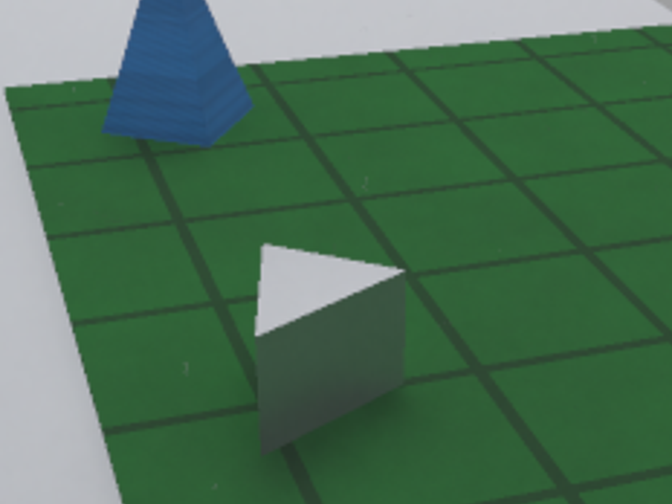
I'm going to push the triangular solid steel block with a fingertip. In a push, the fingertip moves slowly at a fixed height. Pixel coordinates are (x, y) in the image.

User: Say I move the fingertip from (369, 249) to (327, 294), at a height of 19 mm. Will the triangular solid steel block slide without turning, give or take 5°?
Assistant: Yes
